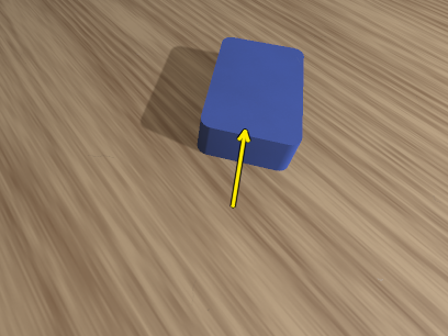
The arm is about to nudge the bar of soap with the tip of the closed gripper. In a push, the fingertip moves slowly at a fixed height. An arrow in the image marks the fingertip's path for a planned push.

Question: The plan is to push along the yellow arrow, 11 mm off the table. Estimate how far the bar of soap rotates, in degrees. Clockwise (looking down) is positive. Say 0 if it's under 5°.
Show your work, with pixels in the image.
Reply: The push goes from (232, 206) to (245, 131).
In the image, it goes mostly up.
The center of mass is at (252, 97).
The push's line passes through the center of mass.
Pushing up, through the center of mass, slides it with almost no turn.
Answer: 0
